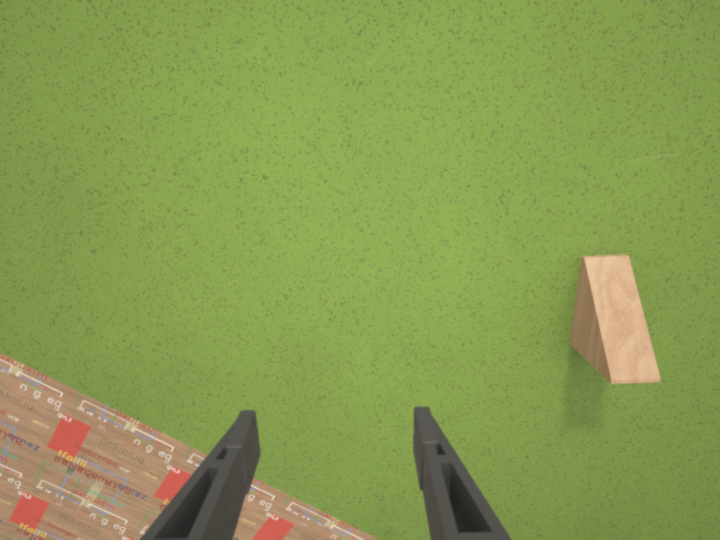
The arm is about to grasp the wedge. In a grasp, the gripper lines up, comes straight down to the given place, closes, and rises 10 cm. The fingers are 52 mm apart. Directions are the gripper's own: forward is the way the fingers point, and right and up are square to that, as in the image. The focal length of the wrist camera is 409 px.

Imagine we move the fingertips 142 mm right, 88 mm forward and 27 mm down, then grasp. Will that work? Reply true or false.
true

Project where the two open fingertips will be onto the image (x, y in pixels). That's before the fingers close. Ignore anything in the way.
(552, 358) and (645, 355)
